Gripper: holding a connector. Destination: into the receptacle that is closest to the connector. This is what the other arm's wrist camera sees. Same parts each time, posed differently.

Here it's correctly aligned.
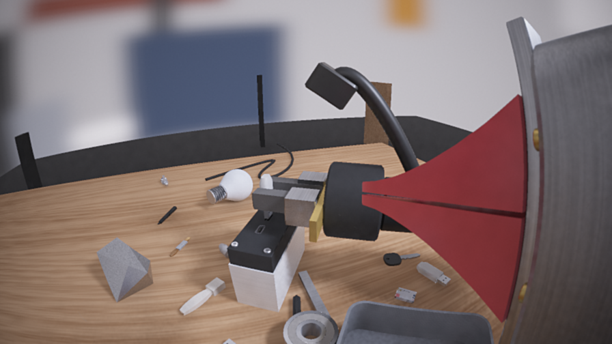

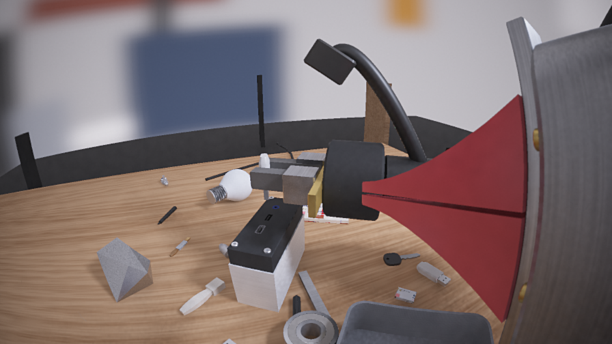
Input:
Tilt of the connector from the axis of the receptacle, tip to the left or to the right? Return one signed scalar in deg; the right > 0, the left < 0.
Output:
0
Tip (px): x=266, y=197
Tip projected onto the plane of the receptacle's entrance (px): x=268, y=215
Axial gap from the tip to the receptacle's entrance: 21.6 mm
